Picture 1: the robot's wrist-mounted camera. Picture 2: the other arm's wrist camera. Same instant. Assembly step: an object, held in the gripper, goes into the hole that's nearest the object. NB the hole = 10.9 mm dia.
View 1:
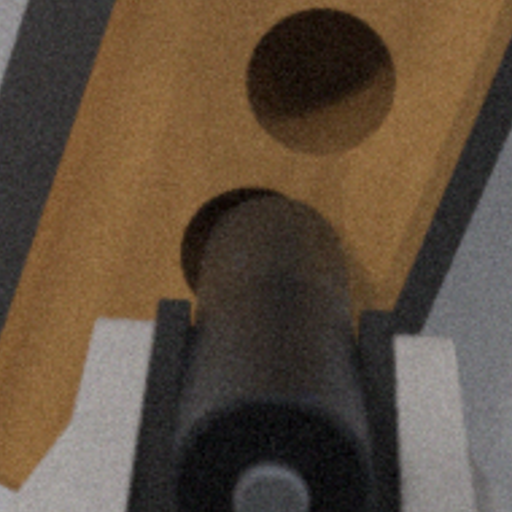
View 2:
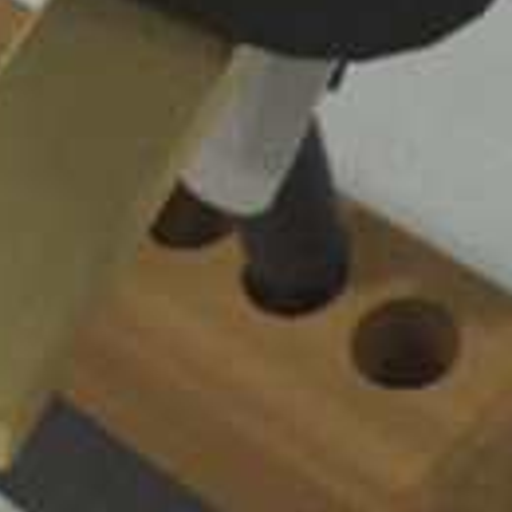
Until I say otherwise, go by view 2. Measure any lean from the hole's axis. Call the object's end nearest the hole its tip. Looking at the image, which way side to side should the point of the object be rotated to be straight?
Left
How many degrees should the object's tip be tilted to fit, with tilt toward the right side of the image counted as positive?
-3°
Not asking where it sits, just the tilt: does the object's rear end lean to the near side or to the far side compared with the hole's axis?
Far side
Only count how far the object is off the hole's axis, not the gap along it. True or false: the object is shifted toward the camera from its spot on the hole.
False
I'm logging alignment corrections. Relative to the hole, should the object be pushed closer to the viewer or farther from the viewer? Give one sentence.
It should be pushed closer to the viewer.
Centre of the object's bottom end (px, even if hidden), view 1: (273, 263)
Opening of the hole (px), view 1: (252, 256)
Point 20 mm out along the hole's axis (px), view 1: (244, 358)
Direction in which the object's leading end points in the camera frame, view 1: [0.00, -0.30, 0.95]
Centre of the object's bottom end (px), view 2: (298, 250)
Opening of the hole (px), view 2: (295, 273)
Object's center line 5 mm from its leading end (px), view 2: (288, 217)
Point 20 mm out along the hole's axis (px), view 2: (268, 141)
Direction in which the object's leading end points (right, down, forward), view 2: [0.14, 0.70, 0.70]
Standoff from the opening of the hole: 1.7 mm
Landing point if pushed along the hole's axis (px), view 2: (300, 260)
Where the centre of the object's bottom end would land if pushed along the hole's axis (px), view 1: (273, 256)
